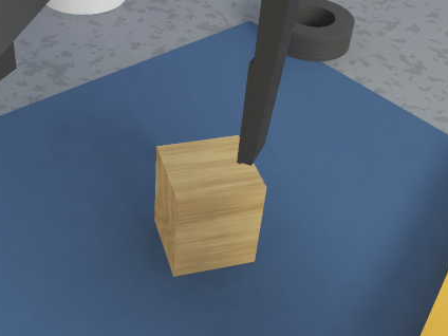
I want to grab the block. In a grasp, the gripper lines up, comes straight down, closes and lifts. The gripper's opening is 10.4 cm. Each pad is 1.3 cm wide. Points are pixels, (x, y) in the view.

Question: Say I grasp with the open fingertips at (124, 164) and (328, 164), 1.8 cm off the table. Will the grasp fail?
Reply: Yes.
